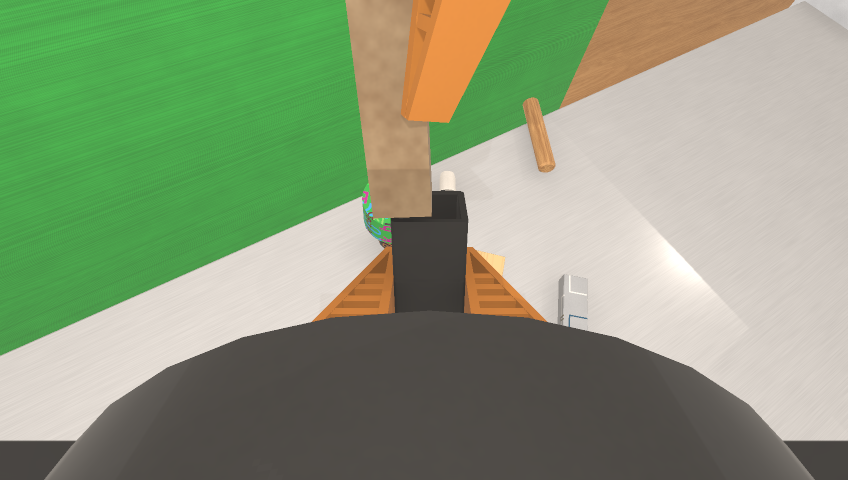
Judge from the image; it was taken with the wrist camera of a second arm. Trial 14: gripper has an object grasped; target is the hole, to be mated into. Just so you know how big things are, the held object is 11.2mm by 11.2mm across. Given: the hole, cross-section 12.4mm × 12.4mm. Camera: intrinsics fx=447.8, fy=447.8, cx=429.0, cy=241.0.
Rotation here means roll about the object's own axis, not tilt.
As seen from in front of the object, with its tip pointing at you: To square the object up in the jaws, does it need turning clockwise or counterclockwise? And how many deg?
Clockwise, 26°
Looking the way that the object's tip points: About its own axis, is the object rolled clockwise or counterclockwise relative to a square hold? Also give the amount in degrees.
Clockwise, 26°
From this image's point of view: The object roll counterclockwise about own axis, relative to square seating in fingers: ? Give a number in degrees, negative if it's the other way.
-26
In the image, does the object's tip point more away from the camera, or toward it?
Away
